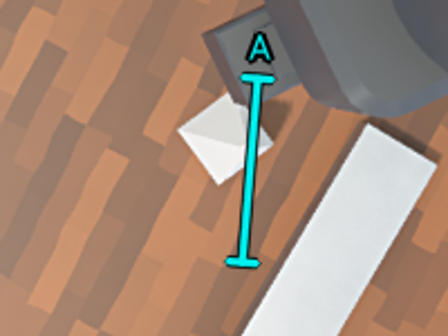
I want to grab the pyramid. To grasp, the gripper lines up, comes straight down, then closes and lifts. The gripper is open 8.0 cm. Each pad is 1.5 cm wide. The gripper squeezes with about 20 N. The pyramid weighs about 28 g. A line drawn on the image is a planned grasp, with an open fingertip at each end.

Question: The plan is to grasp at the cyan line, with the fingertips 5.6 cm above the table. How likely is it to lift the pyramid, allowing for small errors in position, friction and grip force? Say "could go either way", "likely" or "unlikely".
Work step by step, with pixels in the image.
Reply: Open fingertips: (242, 262) and (257, 78)
Way in: clear.
The fingers overlap it by 2.3 cm from their tips.
Width at the pads: 1.5 cm
Once gripped, the pads press on it about 15° from head-on.
Weight: about 28 g
Center of mass: (231, 139), 0.2 cm horizontally from the middle of where it's gripped
The pads can hold that.
Answer: likely
